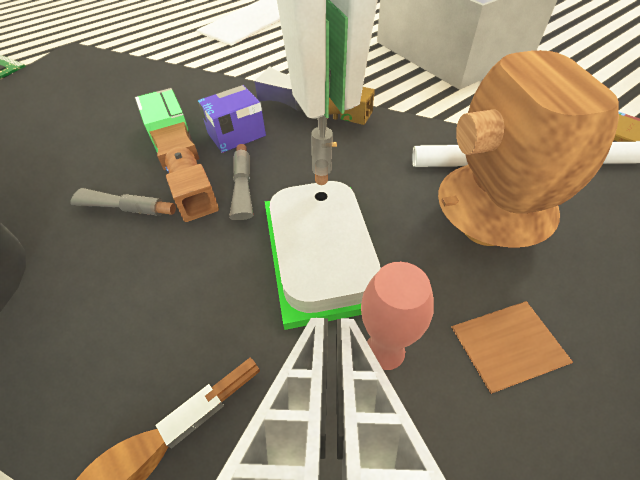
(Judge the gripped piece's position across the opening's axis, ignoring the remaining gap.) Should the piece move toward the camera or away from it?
toward
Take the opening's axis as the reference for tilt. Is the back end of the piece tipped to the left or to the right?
right
